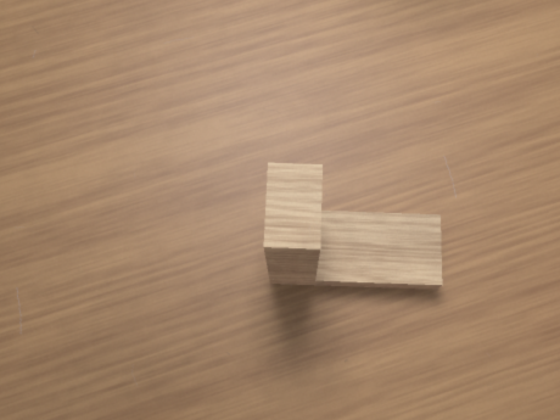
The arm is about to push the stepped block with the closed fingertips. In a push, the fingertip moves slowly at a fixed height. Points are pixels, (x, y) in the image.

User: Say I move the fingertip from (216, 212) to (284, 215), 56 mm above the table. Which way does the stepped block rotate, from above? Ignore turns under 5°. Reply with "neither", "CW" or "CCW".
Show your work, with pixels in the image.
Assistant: In the image, it goes mostly right.
The center of mass is at (320, 236). Projected to the push's height, it's at (323, 216).
The push's line passes through the center of mass.
Pushing right, through the center of mass, slides it with almost no turn.
Answer: neither
